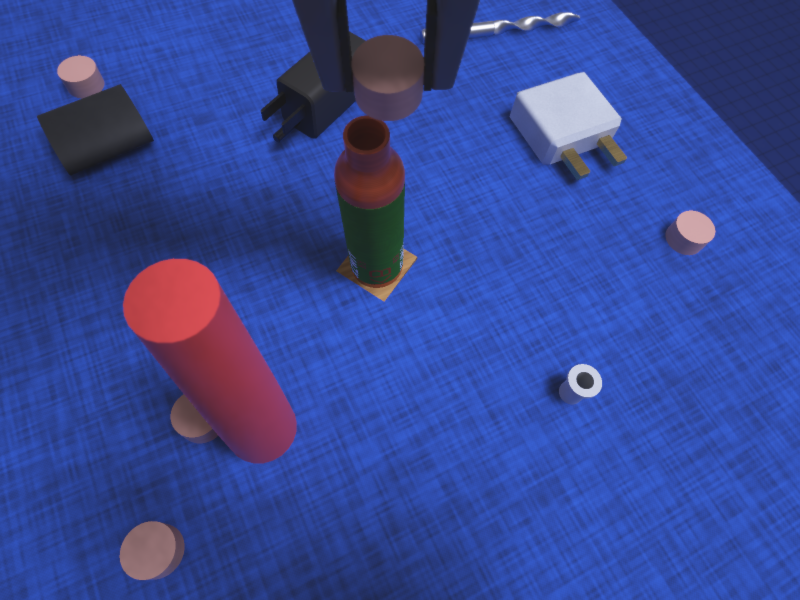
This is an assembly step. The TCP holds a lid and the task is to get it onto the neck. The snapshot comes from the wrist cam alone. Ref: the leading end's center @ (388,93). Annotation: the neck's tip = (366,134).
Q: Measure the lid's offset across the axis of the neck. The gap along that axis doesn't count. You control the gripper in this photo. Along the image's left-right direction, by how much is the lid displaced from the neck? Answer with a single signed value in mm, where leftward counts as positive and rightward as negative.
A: -6.8 mm
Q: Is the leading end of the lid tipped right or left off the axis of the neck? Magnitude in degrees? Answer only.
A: 0 degrees
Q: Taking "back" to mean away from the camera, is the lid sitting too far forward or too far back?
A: too far forward
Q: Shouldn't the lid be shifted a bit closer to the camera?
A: No
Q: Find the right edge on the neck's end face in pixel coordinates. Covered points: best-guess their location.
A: (389,133)
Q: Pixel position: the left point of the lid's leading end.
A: (354,95)
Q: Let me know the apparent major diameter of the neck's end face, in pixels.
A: 47 px
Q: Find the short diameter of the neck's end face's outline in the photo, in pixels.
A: 39 px
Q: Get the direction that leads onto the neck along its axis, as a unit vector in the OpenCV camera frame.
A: [0.00, 0.36, 0.93]
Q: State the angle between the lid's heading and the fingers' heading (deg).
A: 1 degree
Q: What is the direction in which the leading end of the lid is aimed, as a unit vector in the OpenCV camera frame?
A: [0.00, 0.33, 0.94]
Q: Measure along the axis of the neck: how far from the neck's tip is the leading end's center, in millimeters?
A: 18.1 mm
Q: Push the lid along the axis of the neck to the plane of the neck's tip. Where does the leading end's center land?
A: (389,136)
